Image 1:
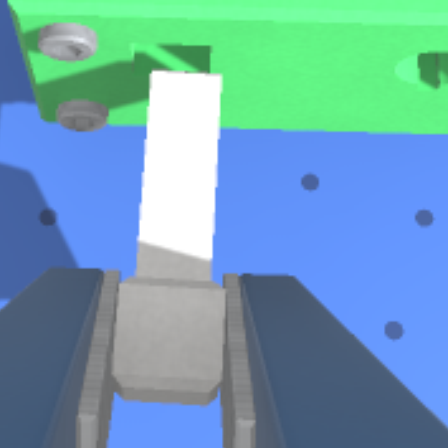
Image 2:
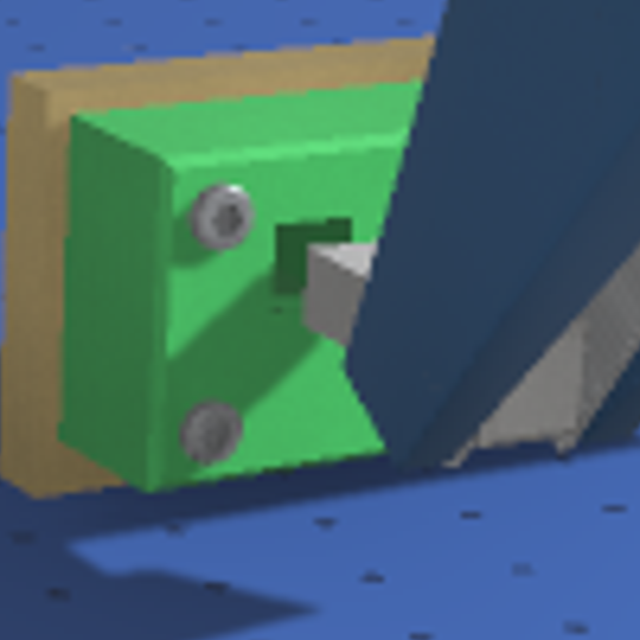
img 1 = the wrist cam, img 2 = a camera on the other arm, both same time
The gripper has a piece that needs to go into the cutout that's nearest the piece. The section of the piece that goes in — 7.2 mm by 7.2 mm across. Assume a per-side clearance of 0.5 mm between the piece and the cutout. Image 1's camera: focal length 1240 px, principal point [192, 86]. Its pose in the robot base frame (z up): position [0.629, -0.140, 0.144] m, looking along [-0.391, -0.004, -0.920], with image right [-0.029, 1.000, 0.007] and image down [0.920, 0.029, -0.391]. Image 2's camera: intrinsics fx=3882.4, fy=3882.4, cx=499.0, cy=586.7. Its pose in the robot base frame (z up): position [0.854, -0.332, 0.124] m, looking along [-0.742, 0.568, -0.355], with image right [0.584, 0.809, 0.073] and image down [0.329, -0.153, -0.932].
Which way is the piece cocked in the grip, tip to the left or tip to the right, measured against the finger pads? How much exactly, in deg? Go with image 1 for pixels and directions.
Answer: Right, 2 degrees
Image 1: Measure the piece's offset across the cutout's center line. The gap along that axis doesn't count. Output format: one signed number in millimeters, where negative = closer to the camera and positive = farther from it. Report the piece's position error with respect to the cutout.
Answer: 1.2
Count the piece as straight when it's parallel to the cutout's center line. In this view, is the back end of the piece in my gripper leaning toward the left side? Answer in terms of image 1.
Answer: Yes
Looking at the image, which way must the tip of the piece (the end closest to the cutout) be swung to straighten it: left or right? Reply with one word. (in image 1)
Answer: left
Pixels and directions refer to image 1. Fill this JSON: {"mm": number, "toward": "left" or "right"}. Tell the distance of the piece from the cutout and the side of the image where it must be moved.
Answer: {"mm": 1.7, "toward": "left"}
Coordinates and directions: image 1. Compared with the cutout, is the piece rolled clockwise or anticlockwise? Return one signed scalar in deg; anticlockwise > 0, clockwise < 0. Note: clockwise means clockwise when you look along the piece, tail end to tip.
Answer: -1
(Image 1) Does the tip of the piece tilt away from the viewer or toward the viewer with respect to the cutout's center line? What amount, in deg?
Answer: 0 degrees
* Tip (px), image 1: [186, 84]
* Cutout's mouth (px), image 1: [171, 61]
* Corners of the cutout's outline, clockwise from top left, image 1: [130, 43], [211, 45], [209, 77], [133, 75]
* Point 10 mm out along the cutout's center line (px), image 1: [167, 151]
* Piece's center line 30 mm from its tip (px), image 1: [167, 373]
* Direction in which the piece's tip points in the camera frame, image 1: [0.06, -0.92, 0.39]
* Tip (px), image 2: [338, 282]
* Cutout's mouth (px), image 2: [311, 264]
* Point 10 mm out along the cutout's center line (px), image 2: [373, 294]
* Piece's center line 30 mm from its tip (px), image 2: [527, 380]
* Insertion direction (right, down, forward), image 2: [-0.58, -0.33, 0.74]
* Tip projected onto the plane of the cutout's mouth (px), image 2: [325, 276]
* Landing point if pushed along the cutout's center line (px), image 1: [186, 66]
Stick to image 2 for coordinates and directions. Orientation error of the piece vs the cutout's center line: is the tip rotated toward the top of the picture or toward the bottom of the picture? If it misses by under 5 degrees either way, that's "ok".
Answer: ok
